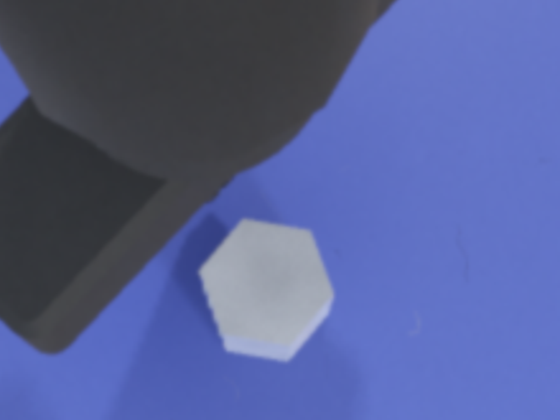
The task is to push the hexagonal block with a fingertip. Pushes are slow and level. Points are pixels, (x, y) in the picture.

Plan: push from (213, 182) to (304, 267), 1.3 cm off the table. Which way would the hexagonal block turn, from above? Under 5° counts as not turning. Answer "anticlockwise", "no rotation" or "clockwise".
clockwise
